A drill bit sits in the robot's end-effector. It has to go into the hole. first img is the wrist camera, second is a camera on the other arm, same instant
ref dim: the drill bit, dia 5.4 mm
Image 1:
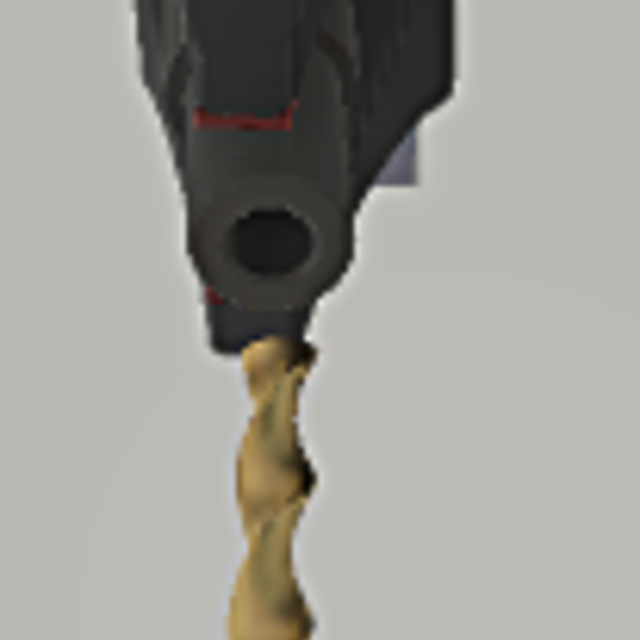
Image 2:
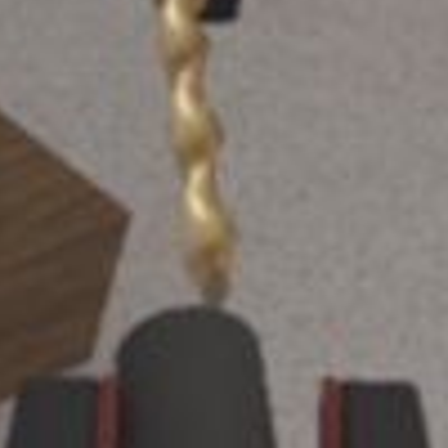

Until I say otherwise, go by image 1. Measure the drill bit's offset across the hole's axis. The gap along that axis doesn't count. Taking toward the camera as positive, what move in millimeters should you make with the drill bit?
3.0 mm
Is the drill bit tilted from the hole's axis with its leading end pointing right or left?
right
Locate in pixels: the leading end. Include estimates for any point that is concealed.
[281, 352]
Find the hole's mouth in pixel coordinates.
[271, 247]
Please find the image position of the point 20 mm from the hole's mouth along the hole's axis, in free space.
[281, 429]
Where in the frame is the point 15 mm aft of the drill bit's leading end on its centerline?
[276, 497]
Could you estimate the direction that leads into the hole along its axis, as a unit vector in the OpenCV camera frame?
[-0.08, -0.71, 0.70]
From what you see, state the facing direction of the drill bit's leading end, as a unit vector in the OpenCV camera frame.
[-0.03, -0.71, 0.70]
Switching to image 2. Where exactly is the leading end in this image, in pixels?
[215, 287]
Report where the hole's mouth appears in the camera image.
[188, 355]
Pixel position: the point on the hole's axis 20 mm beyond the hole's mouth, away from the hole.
[170, 197]
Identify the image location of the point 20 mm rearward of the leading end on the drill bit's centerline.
[196, 134]
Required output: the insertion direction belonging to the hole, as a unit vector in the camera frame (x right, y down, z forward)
[0.14, 0.63, -0.76]
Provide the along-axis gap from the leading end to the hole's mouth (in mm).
8.1
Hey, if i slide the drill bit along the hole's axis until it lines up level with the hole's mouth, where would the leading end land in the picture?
[225, 355]
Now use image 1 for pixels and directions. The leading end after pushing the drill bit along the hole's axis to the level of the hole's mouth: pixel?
[277, 281]
